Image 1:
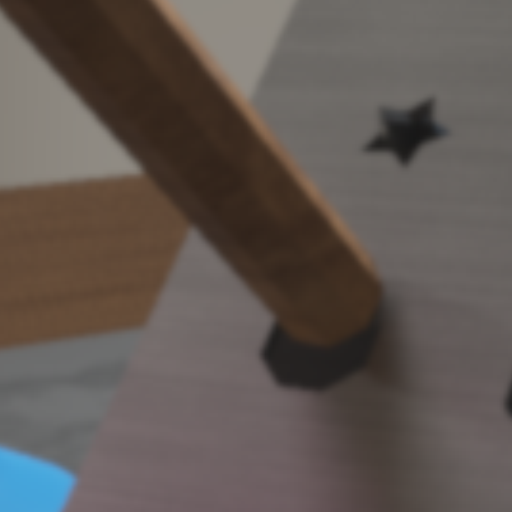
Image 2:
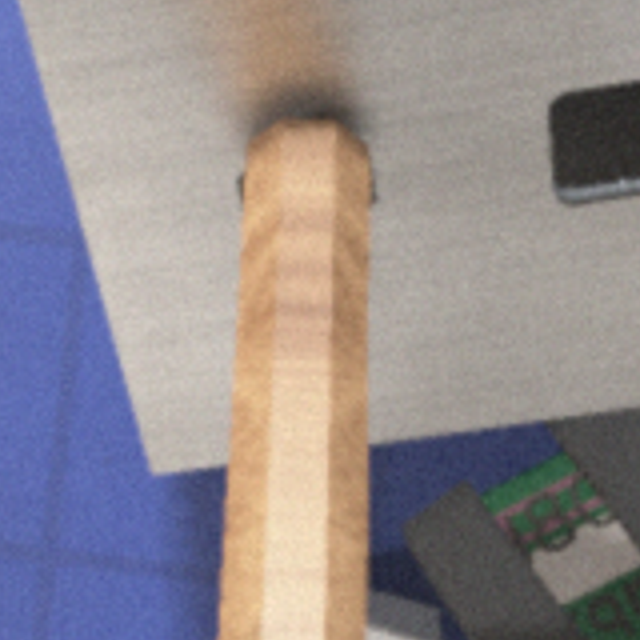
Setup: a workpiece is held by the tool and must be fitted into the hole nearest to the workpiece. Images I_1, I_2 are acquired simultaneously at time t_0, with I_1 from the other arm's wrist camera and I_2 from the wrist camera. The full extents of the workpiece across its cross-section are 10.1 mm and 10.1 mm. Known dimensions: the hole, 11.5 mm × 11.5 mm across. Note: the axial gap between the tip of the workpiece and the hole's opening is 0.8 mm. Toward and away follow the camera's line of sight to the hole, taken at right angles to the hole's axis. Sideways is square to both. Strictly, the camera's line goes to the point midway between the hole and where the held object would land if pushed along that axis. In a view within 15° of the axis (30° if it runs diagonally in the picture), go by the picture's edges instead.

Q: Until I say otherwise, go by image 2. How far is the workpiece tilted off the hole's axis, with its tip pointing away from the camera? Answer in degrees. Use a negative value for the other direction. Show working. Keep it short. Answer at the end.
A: If it were straight, the workpiece would be seen about 39° from end-on
It's seen about 45° from end-on
Its rear end leans 45 - 39 = 6° farther from the camera, so its tip points closer to the camera
Final answer: -6
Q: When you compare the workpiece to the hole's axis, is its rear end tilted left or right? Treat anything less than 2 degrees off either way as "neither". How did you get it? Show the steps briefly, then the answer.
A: Tip at [307, 158]
30 mm back along its center line: [298, 445]
If it were straight, that would be at [334, 415]
The difference has a component of 39.6 px left
At about 13.5 px/mm, that's 39.6 / 13.5 = 2.9 mm
Its rear end leans asin(2.9 / 30) = 6° that way, so its tip points right
Final answer: left
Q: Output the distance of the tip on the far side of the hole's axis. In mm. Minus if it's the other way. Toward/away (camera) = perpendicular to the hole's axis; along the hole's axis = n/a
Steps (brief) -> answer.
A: Image 2: tip at [307, 158], hole at [307, 191]
Image 1: tip at [336, 302], hole at [319, 341]
Let g be the gap along the axis, d the offset away from image 2's camera, and s the offset to the right in image 2
s ≈ 0.3 mm
In image 2 it looks -2.7 mm out along the axis: 0.64 g + 0.77 d = -2.7
In image 1 it looks 2.6 mm out along the axis: 0.66 g - 0.53 d - 0.54 s = 2.6
Solving: g = 0.8 mm, d = -4.2 mm
Final answer: -4.2
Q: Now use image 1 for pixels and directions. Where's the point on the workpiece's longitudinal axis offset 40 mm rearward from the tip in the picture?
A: [127, 55]
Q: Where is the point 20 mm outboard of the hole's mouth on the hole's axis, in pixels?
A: [249, 212]
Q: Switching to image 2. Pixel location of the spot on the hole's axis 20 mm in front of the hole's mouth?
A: [324, 353]
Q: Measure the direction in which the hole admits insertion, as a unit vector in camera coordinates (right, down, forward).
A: [-0.02, -0.72, 0.69]
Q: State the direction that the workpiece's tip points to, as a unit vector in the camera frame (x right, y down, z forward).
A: [0.07, -0.80, 0.60]
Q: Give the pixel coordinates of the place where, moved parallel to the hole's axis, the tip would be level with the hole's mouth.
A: [307, 152]
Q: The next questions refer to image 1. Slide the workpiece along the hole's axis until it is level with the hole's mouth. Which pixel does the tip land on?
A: [338, 307]
